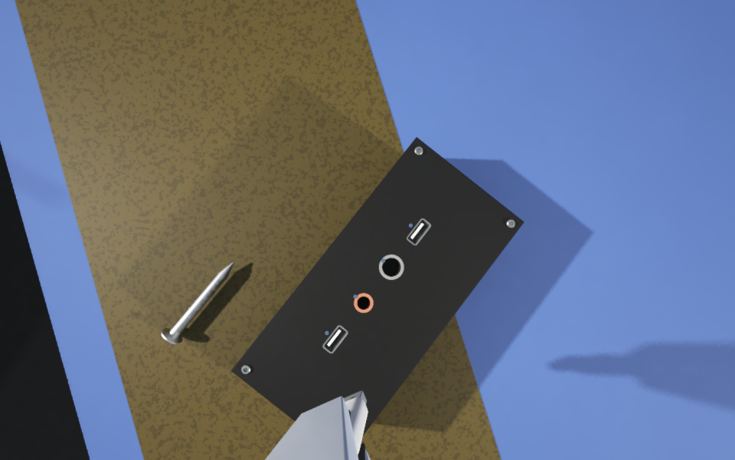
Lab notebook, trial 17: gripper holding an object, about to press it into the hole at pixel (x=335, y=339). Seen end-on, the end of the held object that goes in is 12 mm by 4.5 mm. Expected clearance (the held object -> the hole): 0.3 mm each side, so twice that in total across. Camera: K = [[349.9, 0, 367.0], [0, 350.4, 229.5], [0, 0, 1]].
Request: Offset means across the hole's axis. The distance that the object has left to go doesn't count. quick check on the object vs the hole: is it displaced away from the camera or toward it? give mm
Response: away from the camera, 12.2 mm
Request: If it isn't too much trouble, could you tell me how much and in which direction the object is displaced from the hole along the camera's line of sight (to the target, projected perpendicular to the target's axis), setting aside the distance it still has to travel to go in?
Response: 12.2 mm away from the camera
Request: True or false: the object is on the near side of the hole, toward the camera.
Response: False
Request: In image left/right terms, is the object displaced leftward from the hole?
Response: No
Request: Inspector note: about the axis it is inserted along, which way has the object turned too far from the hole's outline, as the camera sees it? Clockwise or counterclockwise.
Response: clockwise
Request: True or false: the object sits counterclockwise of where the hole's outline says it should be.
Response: False.
